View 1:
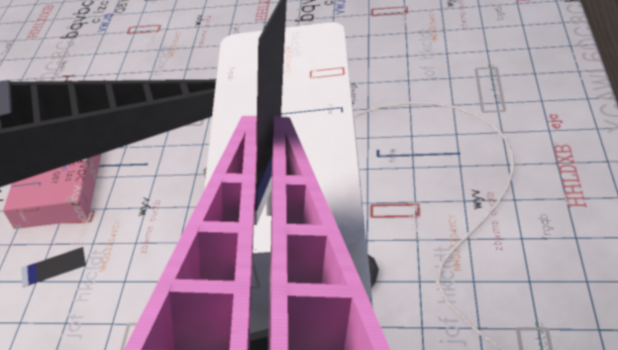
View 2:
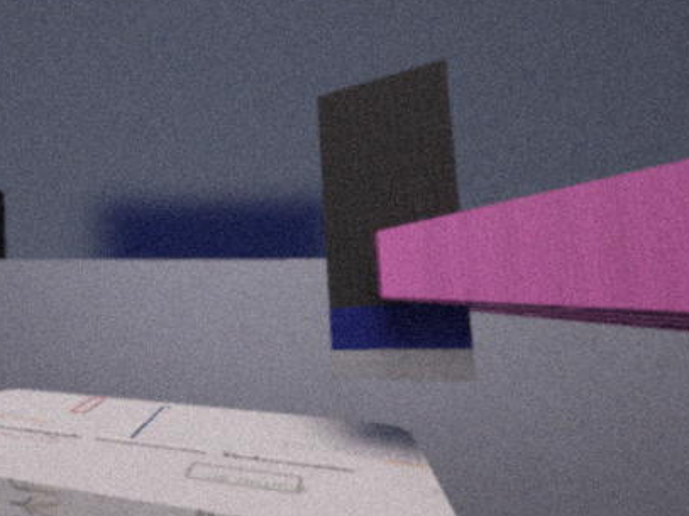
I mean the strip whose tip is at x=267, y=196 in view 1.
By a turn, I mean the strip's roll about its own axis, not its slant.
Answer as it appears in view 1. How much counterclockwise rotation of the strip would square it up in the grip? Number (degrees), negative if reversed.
15
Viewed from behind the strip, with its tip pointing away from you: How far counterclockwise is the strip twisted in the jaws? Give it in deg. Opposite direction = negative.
-15
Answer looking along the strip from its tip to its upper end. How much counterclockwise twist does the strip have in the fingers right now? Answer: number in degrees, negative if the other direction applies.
15
